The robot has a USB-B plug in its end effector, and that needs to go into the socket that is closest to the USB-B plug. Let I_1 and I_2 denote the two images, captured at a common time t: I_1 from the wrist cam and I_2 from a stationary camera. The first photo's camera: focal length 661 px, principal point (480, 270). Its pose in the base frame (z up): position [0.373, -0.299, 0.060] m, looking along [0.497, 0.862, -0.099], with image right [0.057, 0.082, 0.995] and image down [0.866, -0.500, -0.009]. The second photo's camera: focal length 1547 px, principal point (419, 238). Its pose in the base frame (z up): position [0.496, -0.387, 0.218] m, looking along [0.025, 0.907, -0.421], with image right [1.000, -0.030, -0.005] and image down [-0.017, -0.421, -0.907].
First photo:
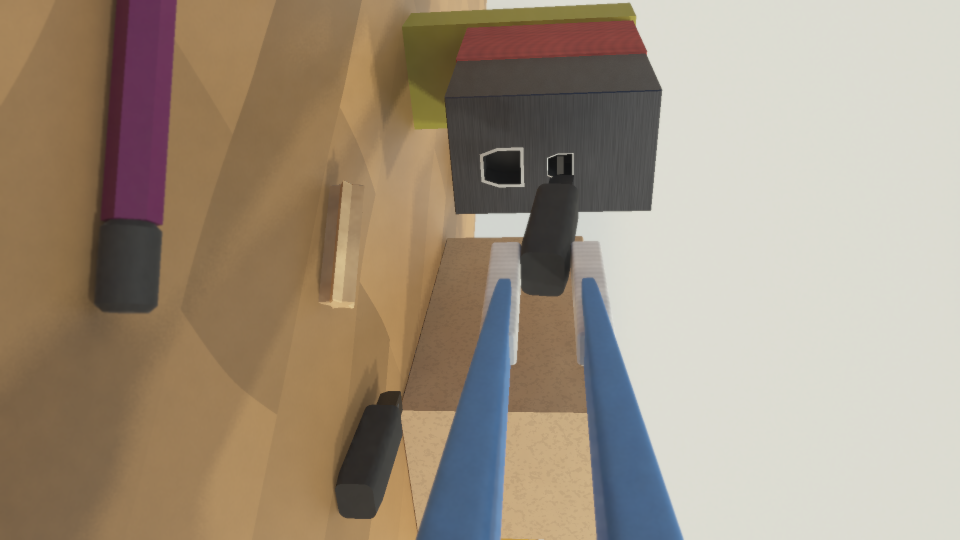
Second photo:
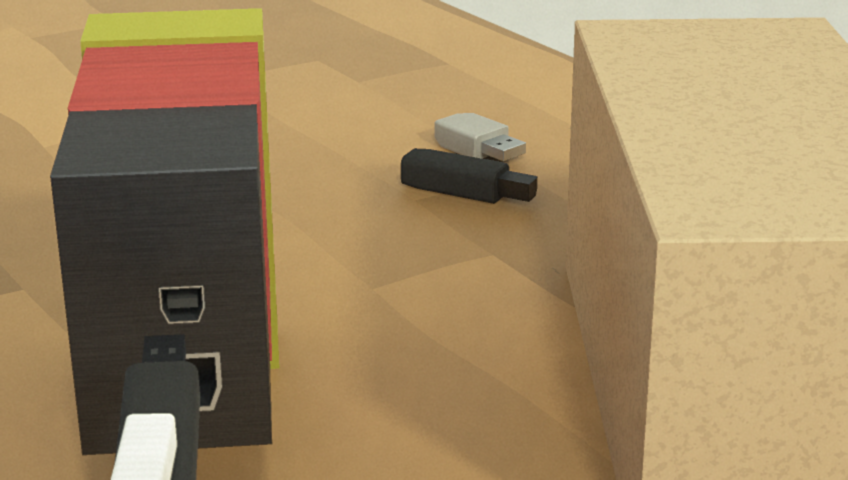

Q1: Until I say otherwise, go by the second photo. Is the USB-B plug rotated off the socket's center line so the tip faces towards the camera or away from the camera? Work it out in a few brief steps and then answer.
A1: Tip at (166, 349)
20 mm back along its center line: (161, 410)
If it were straight, that would be at (161, 399)
The difference has a component of 11.1 px away from the camera
At about 4.5 px/mm, that's 11.1 / 4.5 = 2.5 mm
Its rear end leans asin(2.5 / 20) = 7° that way, so its tip points towards the camera
Final answer: Towards
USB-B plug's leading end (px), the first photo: (561, 186)
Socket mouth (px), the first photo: (560, 166)
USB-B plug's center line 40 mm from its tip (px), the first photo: (546, 255)
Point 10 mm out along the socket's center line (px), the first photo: (561, 179)
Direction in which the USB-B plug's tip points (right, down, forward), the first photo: [0.20, -0.55, 0.81]
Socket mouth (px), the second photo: (182, 304)
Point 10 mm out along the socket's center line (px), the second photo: (180, 326)
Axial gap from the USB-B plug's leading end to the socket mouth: 19.5 mm
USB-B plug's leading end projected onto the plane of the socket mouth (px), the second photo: (170, 305)
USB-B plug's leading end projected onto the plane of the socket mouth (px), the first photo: (560, 159)
